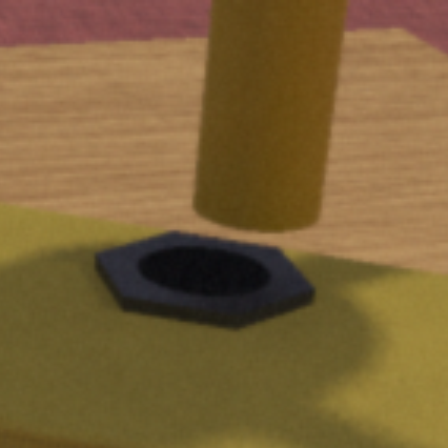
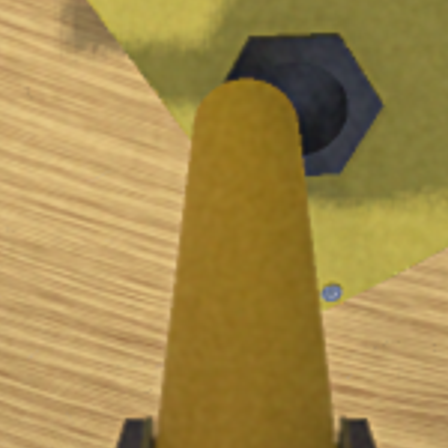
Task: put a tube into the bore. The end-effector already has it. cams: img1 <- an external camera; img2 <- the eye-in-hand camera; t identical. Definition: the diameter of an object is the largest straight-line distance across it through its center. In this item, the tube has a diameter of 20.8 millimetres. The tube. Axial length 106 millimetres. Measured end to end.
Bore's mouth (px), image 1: (204, 270)
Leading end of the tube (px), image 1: (256, 210)
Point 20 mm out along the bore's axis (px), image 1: (216, 148)
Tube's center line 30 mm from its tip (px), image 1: (277, 20)
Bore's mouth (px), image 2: (296, 110)
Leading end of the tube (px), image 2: (245, 127)
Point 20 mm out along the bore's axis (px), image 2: (302, 156)
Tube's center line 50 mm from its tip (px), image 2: (246, 278)
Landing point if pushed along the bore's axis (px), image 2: (245, 109)
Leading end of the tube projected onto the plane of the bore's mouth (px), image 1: (250, 258)
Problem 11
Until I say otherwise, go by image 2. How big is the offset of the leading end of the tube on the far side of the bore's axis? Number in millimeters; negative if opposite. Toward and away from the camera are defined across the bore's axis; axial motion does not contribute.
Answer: -1.0
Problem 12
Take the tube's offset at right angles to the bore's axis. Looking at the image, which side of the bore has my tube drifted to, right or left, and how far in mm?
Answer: Left, 10.5 mm
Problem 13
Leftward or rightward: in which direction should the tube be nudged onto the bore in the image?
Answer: Rightward
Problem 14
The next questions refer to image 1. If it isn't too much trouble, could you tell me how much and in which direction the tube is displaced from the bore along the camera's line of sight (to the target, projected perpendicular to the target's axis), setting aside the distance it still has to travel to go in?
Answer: 7.5 mm away from the camera
